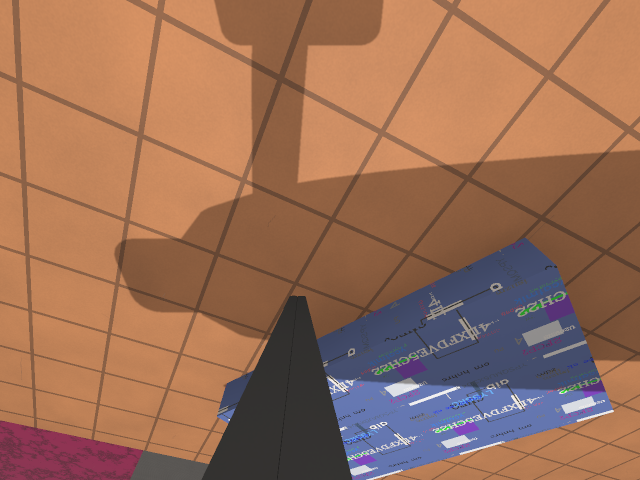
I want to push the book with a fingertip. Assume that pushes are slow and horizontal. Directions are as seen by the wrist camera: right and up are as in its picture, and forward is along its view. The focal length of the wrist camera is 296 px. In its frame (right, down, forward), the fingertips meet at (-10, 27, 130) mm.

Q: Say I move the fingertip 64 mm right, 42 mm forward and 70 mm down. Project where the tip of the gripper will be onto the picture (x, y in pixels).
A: (414, 407)

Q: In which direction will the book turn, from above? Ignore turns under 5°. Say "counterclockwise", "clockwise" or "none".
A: none
